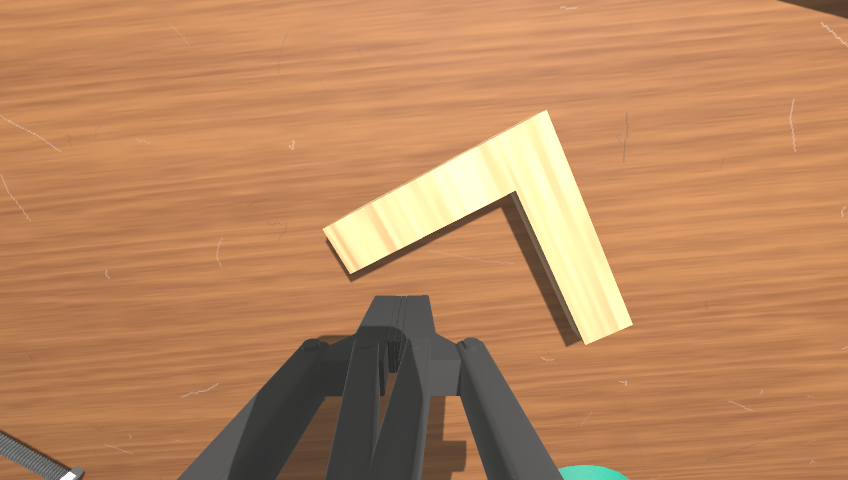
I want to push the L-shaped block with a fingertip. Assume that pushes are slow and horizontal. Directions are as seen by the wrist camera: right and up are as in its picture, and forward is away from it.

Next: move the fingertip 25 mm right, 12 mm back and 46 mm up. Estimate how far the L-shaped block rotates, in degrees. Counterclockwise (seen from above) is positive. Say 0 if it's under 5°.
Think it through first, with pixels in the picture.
The push goes from (402, 308) to (469, 186).
In the picture, it goes mostly up.
The center of mass is at (499, 222).
The push's line passes left of the center of mass.
Pushing up, left of the center of mass, turns it clockwise.
Answer: -22

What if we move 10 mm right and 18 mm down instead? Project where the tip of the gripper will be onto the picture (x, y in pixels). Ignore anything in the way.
(428, 355)
